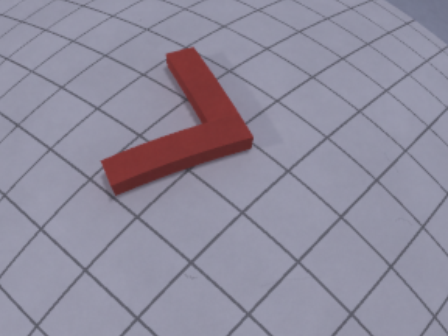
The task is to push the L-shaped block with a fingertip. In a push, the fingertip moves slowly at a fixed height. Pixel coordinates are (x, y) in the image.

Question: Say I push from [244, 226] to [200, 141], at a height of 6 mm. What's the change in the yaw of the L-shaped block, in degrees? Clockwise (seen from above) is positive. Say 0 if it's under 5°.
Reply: 0
